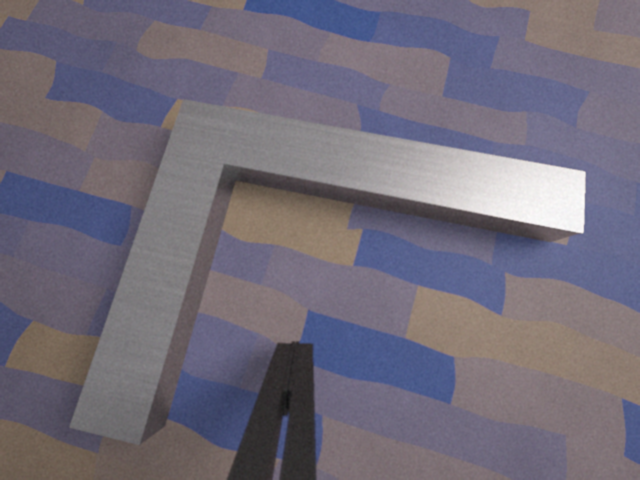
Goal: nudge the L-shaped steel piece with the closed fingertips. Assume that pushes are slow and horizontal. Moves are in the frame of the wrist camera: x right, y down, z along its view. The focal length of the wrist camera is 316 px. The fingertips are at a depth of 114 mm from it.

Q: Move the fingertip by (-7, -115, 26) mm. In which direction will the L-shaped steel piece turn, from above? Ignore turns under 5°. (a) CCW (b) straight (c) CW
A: b
